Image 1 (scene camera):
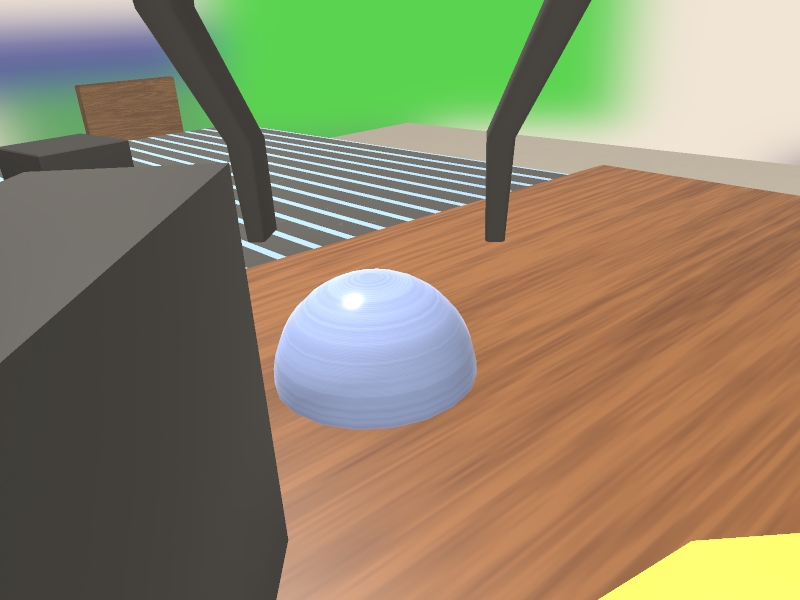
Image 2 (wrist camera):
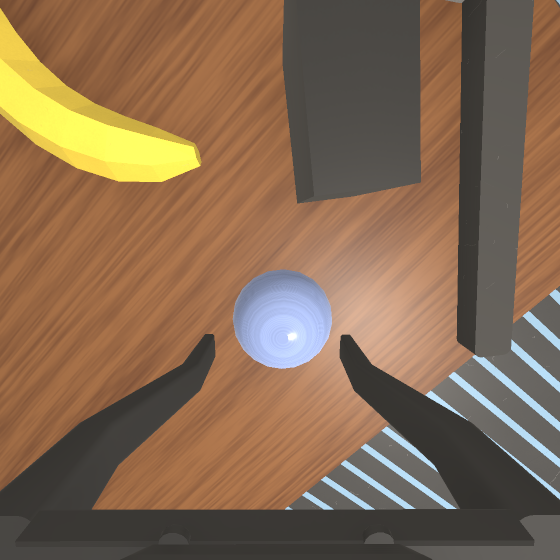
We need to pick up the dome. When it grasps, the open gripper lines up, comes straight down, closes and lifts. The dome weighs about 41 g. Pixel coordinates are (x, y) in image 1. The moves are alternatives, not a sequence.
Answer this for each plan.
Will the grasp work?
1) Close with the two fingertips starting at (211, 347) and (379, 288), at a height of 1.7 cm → No
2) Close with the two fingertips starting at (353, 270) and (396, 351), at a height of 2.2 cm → No
